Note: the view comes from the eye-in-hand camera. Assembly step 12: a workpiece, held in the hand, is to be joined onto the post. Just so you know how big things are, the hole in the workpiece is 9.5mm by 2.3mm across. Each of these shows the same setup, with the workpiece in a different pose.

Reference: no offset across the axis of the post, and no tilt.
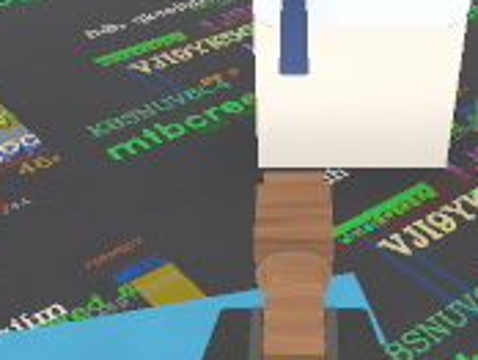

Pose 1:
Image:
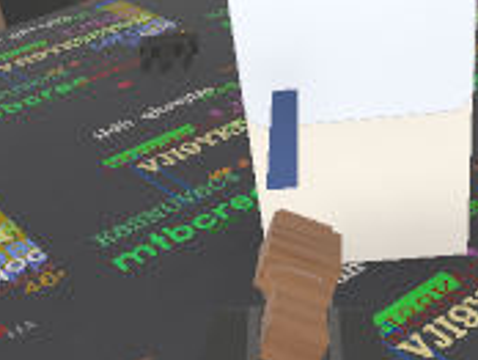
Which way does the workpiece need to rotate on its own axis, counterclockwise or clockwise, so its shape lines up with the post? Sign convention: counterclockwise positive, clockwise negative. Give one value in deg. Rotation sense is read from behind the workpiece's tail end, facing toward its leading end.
26

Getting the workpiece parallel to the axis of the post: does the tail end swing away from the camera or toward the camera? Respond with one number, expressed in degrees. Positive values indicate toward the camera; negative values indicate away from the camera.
-13

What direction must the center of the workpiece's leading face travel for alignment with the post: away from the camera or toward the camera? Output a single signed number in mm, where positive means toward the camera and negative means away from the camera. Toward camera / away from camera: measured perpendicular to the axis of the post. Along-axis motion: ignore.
-2.4
